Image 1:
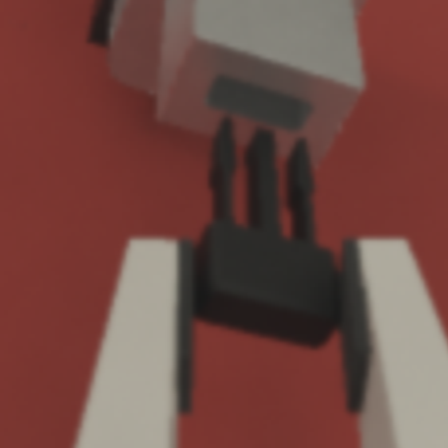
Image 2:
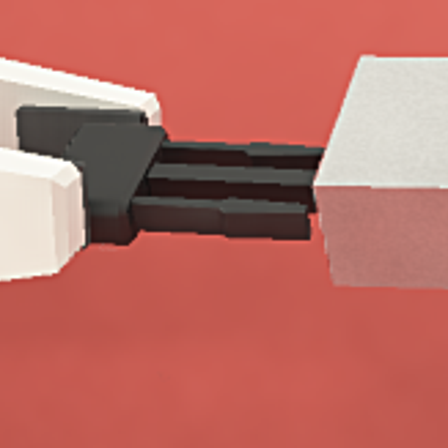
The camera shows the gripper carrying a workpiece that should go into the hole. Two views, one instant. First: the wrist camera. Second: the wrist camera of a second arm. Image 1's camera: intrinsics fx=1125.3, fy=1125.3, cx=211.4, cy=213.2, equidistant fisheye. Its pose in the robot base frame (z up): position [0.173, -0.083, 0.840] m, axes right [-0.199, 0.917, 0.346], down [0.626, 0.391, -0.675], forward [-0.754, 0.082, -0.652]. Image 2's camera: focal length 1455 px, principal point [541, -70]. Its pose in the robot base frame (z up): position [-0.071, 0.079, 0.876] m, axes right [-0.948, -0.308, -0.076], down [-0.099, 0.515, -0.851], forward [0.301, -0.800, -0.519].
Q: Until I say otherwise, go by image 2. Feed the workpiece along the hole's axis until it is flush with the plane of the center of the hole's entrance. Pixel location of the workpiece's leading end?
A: [347, 193]

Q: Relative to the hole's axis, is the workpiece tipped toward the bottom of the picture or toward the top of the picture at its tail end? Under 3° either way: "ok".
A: ok

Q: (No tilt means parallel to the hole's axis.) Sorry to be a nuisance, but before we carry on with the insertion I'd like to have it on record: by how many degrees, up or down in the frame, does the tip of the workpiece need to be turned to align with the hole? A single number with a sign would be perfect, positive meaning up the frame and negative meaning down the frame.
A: +2°

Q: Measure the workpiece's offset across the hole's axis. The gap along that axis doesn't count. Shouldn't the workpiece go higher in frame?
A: Yes

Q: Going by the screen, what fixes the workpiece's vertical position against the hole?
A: Bring it higher

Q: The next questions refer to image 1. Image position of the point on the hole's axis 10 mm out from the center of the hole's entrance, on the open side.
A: [260, 143]

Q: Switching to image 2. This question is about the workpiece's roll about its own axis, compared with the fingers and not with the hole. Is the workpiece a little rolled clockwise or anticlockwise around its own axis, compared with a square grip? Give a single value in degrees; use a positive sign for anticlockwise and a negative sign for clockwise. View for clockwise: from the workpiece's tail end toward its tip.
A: -20

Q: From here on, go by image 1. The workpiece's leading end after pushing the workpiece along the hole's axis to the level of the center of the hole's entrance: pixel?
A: [259, 123]

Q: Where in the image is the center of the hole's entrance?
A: [259, 104]

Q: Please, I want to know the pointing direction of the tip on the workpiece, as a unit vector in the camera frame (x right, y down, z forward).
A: [0.00, -0.66, 0.75]

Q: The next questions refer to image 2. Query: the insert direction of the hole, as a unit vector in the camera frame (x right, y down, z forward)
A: [0.99, 0.00, -0.14]

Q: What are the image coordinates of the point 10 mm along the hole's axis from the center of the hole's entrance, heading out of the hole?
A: [281, 165]

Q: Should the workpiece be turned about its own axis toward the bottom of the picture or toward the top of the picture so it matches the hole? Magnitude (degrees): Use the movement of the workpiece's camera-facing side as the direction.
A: Down, 1°

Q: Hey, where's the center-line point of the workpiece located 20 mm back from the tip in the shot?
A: [191, 186]

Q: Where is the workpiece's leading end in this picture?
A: [319, 192]

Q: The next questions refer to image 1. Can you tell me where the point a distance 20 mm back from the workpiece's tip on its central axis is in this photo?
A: [263, 221]

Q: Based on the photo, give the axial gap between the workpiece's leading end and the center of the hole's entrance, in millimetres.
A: 4.3 mm

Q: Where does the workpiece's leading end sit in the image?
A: [259, 140]

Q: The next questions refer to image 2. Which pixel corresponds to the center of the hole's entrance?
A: [345, 167]

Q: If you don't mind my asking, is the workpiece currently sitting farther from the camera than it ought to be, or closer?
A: farther

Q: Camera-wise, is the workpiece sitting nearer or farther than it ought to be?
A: farther

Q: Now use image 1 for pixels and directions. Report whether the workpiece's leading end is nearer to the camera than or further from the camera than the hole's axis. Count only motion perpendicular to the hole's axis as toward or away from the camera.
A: Further

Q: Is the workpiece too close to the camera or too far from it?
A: Too far
